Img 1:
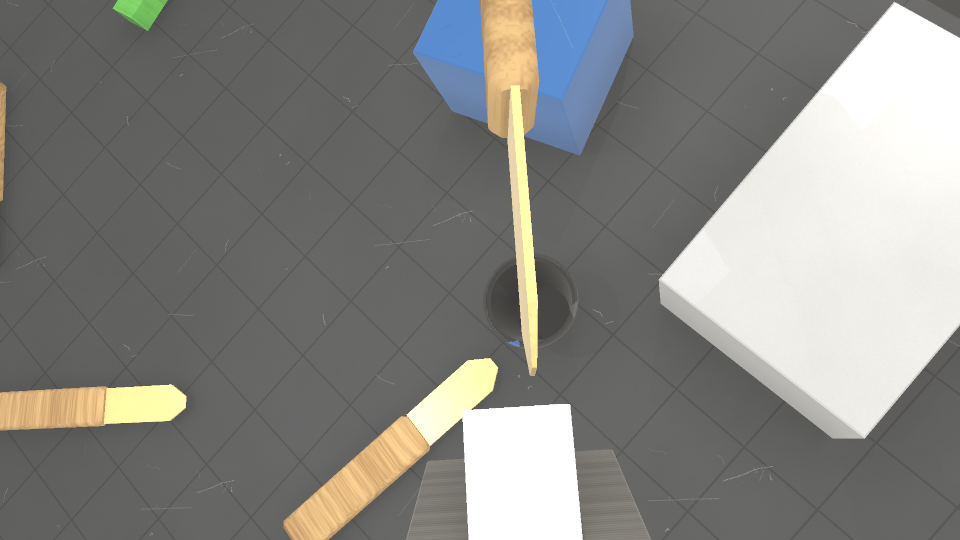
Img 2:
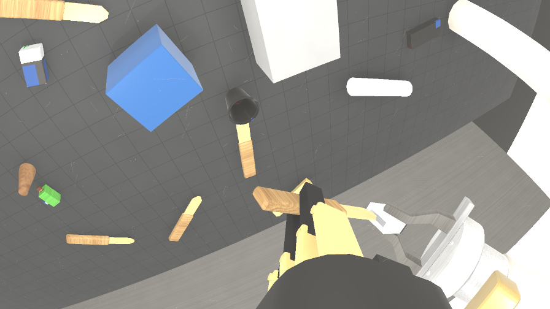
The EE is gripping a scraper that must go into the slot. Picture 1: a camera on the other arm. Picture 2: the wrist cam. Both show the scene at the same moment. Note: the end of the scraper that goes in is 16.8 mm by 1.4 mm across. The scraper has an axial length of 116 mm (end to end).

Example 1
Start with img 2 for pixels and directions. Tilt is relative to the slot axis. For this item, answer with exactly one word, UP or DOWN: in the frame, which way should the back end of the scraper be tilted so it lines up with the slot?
DOWN

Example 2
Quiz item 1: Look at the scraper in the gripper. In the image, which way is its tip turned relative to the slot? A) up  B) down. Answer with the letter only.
B

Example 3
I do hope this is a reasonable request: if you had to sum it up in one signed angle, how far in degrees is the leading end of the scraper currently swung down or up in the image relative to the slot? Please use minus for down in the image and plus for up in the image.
-2°

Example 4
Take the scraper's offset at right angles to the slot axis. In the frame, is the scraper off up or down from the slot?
up

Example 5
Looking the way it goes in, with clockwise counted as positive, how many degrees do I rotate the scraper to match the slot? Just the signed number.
+3

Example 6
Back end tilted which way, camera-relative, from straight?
Away from the camera.

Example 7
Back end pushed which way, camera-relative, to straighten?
Toward the camera.

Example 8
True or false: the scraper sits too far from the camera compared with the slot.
False

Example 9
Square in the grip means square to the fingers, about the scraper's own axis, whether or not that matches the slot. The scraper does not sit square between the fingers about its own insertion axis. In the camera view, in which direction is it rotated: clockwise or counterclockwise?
Counterclockwise

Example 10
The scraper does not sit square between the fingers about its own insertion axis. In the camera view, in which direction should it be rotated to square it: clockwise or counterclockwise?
Clockwise
